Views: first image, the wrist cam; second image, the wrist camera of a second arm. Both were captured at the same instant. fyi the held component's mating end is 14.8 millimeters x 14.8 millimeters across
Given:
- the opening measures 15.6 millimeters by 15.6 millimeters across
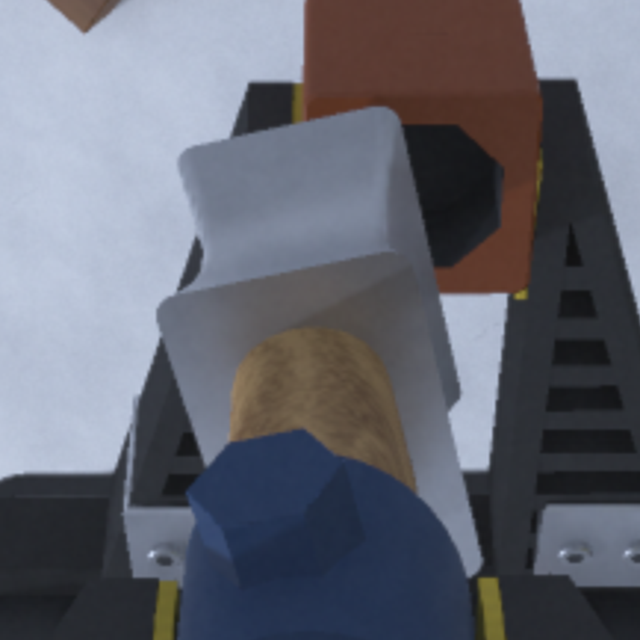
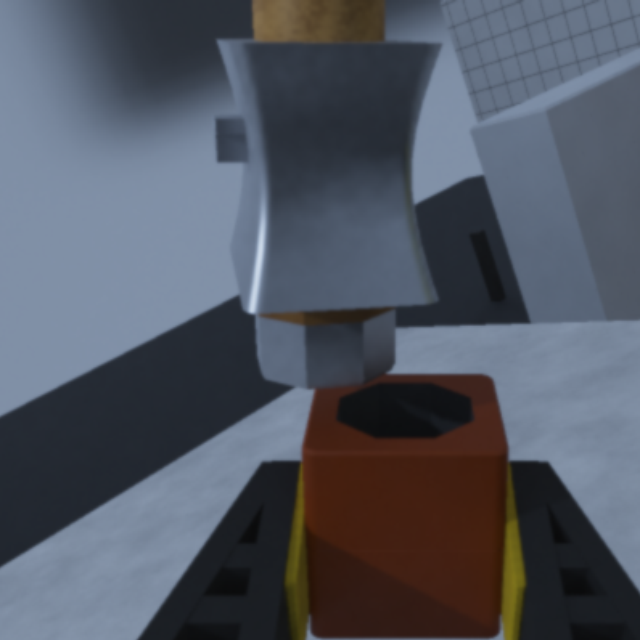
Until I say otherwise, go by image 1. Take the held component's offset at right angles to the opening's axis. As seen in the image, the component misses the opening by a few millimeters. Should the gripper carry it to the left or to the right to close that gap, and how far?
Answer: To the right, 9.0 mm

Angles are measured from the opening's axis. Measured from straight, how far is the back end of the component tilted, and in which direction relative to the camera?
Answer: 2.0°, toward the camera

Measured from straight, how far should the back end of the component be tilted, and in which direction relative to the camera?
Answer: 2.0°, away from the camera

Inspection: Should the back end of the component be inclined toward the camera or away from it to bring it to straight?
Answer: The back end should be inclined 2.0° away from the camera.

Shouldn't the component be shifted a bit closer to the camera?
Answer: No

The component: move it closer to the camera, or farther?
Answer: Farther
